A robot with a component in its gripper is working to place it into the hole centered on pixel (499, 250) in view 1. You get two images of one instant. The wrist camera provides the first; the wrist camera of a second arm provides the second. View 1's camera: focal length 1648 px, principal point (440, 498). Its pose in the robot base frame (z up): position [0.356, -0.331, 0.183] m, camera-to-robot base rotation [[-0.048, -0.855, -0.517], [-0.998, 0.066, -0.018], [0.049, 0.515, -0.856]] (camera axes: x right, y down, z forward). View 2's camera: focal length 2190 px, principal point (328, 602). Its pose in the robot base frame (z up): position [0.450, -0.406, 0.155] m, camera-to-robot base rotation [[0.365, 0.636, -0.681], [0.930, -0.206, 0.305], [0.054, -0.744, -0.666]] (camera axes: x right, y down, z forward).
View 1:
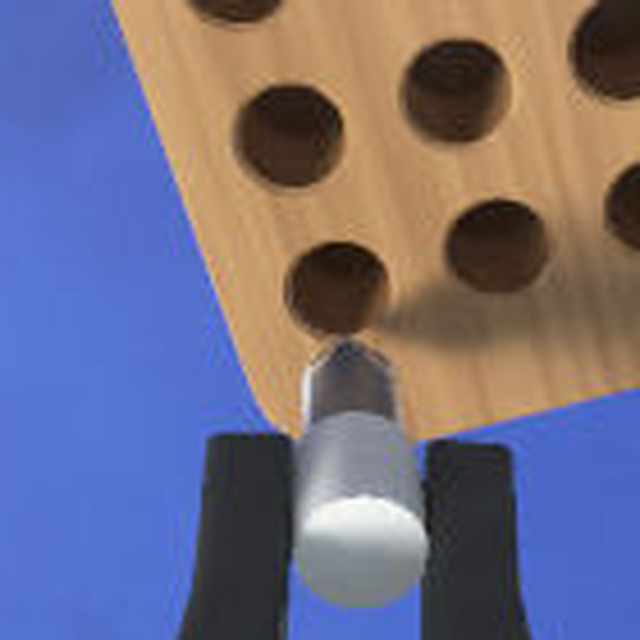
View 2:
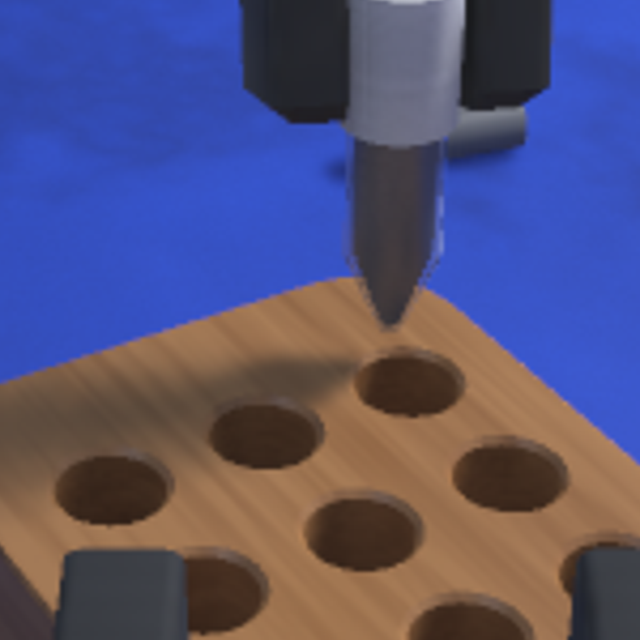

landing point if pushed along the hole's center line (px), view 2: (386, 356)
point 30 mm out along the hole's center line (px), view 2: (275, 167)
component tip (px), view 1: (347, 346)
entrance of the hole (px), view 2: (263, 431)
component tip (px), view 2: (389, 326)
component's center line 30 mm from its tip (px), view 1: (357, 500)

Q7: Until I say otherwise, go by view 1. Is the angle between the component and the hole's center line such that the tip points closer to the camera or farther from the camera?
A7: closer

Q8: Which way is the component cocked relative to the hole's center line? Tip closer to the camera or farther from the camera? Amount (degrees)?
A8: closer, 2 deg
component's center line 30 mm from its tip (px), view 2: (399, 59)

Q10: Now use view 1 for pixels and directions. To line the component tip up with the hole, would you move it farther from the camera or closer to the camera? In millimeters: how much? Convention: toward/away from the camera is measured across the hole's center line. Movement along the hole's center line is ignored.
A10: closer, 7.6 mm

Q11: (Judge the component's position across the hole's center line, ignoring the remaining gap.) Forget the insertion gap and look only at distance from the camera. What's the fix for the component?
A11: Move it toward the camera.
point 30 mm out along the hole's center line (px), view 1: (526, 380)
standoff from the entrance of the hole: 3.8 mm

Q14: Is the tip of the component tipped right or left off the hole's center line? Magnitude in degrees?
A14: left, 2 deg
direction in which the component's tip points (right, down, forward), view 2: [-0.02, 0.76, 0.65]
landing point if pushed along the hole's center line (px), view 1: (347, 331)

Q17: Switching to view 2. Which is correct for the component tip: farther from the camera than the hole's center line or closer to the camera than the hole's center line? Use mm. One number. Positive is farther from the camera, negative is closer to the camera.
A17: 14.2

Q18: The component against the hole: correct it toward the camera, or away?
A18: toward the camera
